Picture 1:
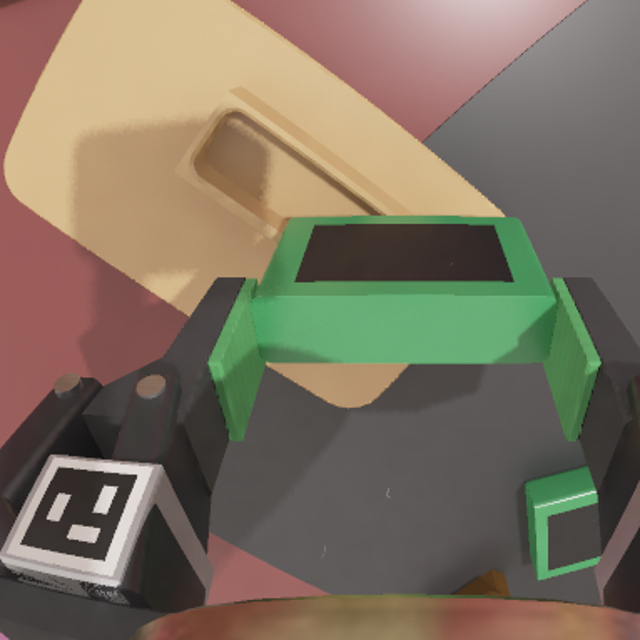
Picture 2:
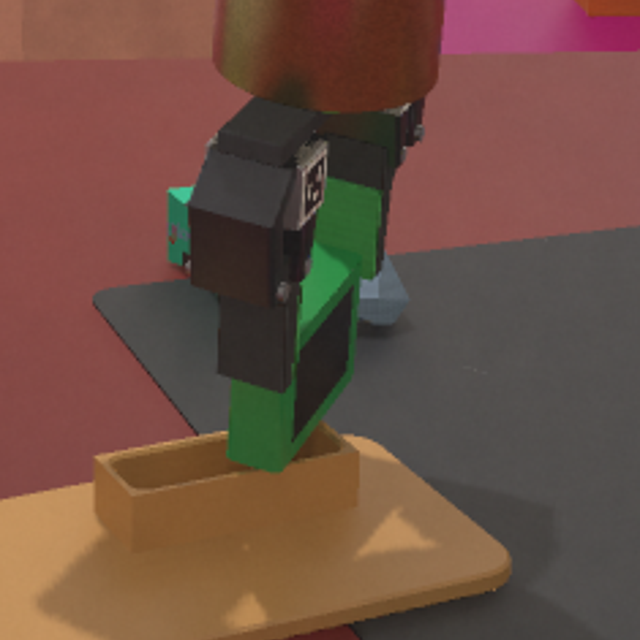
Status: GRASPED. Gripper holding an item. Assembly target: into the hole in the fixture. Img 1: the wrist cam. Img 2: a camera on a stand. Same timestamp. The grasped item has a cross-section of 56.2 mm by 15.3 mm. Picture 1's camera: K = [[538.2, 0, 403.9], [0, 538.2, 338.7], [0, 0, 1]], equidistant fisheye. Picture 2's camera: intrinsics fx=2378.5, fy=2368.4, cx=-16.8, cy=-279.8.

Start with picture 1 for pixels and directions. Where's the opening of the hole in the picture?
x=308, y=208

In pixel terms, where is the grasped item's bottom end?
x=404, y=244

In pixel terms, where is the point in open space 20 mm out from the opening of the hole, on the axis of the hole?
x=300, y=236

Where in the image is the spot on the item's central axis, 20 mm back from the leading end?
x=404, y=286

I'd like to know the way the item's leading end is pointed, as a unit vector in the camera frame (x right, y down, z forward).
[0.00, -0.59, 0.81]

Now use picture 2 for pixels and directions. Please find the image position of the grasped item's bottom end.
x=291, y=414

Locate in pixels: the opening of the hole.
x=226, y=453

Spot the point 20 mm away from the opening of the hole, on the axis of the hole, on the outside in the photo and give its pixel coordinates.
x=227, y=380

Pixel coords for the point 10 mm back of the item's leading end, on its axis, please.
x=294, y=381

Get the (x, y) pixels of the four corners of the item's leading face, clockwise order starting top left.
x=302, y=358, x=355, y=374, x=279, y=475, x=223, y=458

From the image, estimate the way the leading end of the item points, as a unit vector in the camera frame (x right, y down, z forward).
[-0.03, 0.96, 0.27]

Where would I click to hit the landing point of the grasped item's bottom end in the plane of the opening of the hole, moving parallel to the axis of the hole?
x=291, y=425

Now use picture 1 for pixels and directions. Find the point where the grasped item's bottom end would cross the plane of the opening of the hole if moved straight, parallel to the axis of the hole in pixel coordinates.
x=403, y=240

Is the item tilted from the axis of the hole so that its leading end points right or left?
Right

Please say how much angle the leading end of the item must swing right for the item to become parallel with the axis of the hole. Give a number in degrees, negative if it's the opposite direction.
-5

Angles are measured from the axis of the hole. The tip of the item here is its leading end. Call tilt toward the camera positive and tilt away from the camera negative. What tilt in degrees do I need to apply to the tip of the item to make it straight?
-5°

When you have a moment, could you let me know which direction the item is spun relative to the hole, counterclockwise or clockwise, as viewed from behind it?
Counterclockwise

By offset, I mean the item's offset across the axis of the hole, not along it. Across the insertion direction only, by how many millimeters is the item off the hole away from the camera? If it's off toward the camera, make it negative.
+9 mm
